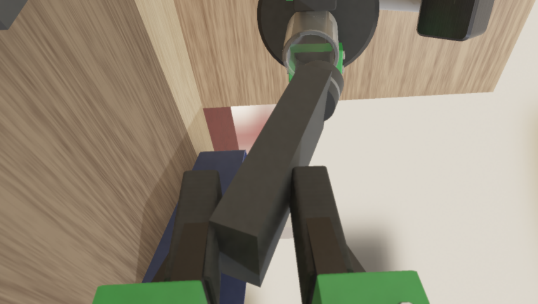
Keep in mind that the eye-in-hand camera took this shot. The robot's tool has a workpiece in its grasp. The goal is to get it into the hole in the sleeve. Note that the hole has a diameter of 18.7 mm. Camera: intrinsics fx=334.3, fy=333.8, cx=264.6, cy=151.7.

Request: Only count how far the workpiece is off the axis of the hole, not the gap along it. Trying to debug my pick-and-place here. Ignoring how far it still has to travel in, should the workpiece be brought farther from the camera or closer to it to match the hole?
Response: Closer
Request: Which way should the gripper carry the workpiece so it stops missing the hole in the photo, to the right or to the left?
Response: It should carry it to the left.
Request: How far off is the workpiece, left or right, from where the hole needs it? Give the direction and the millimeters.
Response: 4.5 mm right
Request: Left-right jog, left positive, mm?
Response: 4.5 mm
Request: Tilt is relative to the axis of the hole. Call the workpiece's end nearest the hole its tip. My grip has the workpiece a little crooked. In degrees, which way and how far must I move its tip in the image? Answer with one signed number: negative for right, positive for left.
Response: 13.9°
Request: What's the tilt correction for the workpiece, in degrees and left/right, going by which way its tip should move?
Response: 13.9° left
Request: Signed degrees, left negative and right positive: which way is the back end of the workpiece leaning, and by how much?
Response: -13.9°
